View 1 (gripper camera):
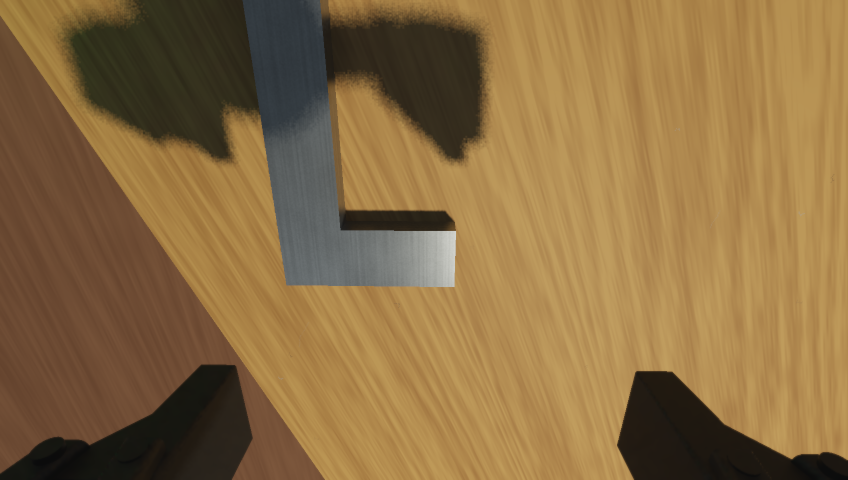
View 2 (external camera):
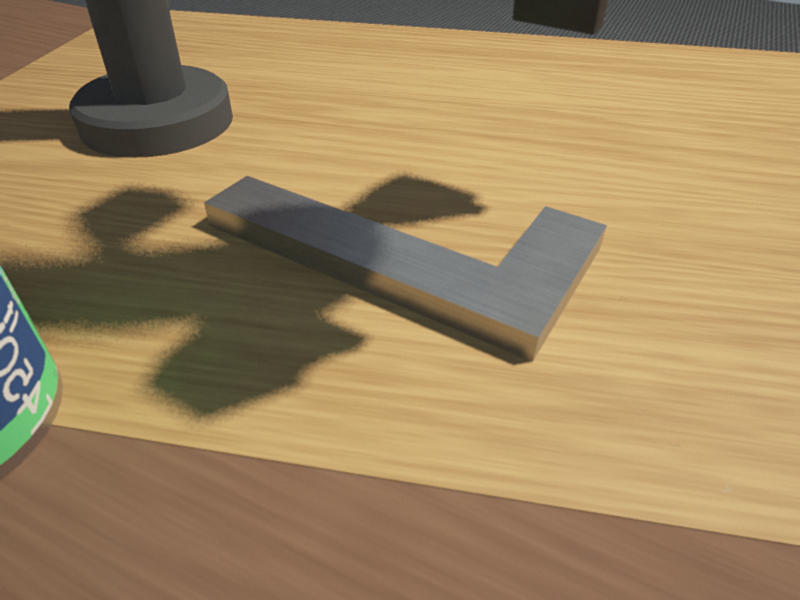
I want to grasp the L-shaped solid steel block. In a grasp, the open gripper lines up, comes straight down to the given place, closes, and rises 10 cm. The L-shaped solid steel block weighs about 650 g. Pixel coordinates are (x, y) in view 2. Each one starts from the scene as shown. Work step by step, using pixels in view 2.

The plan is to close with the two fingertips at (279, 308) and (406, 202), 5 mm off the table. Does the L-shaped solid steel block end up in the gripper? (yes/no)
Way in: clear.
The fingers overlap it by 8 mm from their tips.
Width at the pads: 29 mm
Once gripped, the pads press on it head-on.
Weight: about 650 g
Center of mass: (414, 255), 29 mm horizontally from the middle of where it's gripped
The pads can hold that.
Answer: yes

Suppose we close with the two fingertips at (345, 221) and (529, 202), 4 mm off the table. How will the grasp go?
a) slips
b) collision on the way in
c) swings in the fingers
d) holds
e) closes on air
Way in: a finger hits the L-shaped solid steel block at (325, 204).
Answer: b

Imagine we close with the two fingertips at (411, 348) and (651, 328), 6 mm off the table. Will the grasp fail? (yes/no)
Way in: clear.
The fingers overlap it by 7 mm from their tips.
They meet a corner or a slope.
That's too steep for friction to hold.
Answer: yes
